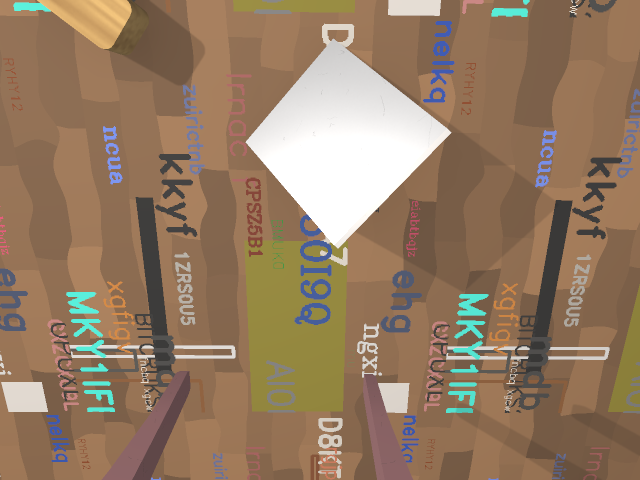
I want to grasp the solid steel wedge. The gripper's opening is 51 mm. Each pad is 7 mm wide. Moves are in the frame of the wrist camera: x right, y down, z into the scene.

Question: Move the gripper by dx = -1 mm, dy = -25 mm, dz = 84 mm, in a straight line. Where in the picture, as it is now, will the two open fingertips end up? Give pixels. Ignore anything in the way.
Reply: (241, 271) and (344, 273)

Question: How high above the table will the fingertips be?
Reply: -12 mm

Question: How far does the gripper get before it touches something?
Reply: About 76 mm

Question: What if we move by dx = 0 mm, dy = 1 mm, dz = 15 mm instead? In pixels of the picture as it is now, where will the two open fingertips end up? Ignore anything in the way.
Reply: (204, 368) and (358, 371)

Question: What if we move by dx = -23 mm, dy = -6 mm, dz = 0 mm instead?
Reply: (110, 357) and (284, 360)
